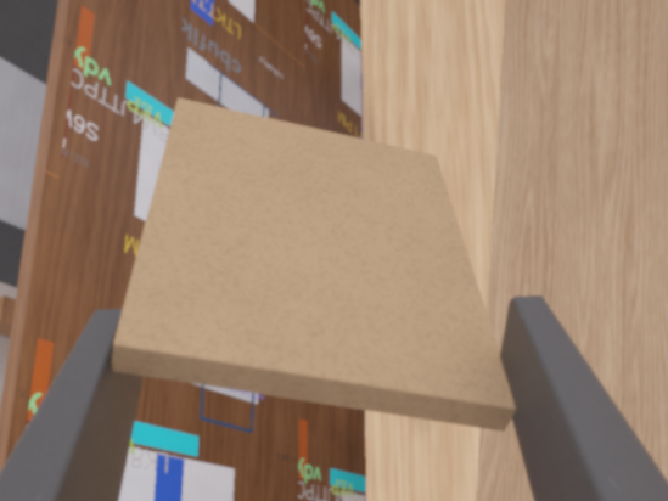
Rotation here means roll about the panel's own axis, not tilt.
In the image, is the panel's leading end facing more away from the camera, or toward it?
away
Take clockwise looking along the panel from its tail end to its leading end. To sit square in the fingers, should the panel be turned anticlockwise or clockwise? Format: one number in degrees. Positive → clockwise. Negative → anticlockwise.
-15.5
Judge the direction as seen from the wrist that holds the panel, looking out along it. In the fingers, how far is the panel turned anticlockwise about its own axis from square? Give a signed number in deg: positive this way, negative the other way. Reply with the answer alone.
-15.5
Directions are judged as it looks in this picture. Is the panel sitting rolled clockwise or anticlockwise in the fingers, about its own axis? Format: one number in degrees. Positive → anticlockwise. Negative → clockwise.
-15.5
